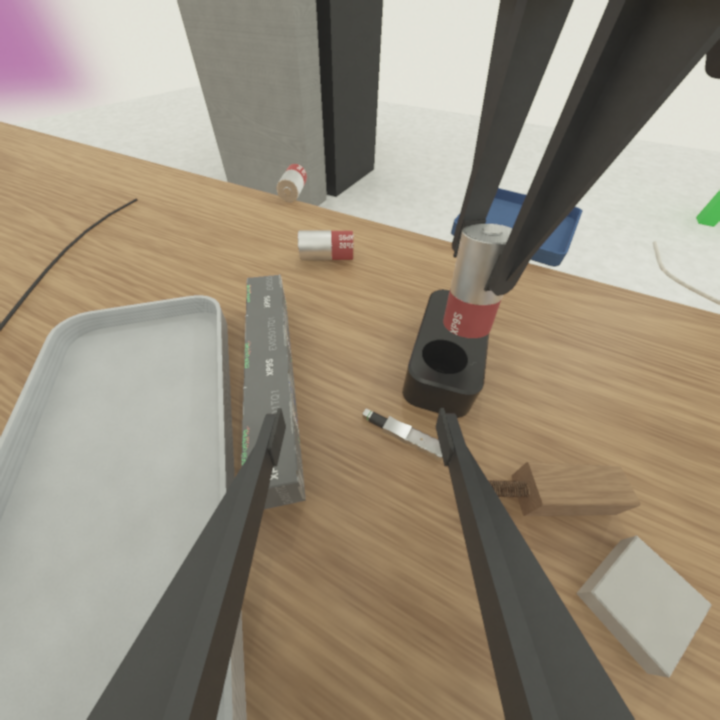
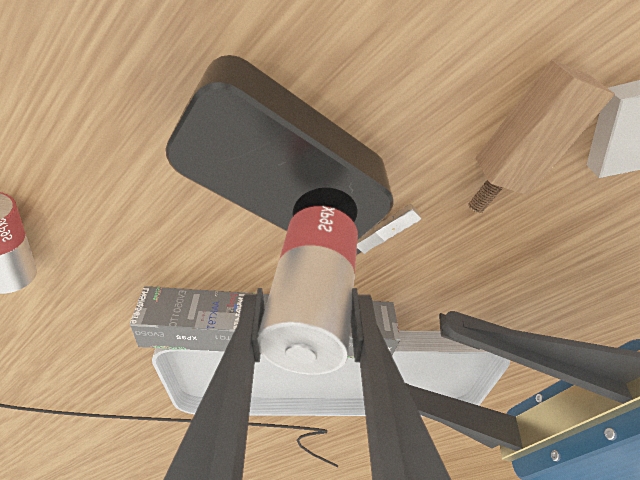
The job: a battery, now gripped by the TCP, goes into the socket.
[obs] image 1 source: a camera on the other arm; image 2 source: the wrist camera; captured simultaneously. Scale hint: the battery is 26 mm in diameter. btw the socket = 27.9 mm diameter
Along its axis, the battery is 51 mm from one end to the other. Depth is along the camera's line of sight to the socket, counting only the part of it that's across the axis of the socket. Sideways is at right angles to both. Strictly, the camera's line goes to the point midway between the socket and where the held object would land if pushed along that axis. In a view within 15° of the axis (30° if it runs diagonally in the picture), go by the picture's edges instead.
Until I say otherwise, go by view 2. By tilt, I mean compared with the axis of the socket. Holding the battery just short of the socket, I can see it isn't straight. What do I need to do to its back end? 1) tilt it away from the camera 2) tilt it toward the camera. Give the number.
1

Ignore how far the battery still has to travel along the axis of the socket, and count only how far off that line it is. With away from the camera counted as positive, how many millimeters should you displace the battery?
9.1 mm

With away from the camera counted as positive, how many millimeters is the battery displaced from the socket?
-9.1 mm

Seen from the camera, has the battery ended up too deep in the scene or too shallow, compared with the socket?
Too shallow

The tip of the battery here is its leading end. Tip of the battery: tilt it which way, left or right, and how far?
8° to the left

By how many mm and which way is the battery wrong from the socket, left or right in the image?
1.2 mm left
